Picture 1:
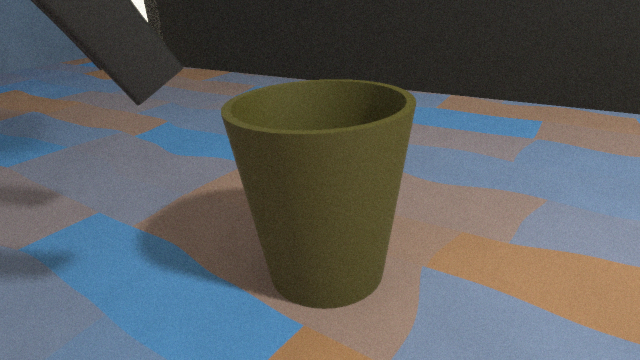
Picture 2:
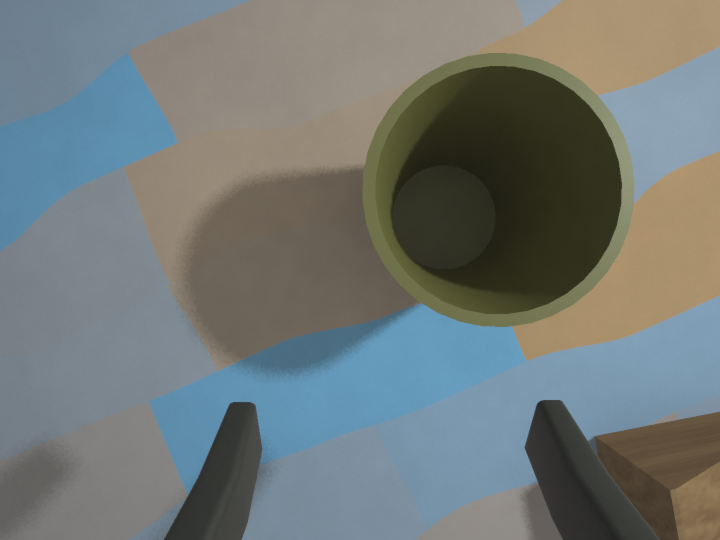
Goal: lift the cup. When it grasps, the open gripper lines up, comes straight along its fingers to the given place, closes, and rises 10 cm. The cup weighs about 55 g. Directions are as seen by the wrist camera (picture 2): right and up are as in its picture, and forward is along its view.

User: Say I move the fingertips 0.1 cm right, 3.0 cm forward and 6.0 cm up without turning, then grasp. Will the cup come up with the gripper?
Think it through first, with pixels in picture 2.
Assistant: Open fingertips: [282, 192] and [496, 192]
Their height above the table: 6.7 cm
Way in: clear.
The fingers overlap it by 2.1 cm from their tips.
Width at the pads: 0.6 cm
Once gripped, the pads press on it about 5° from head-on.
Weight: about 55 g
Center of mass: [462, 208]
The pads can hold that.
Answer: Yes.
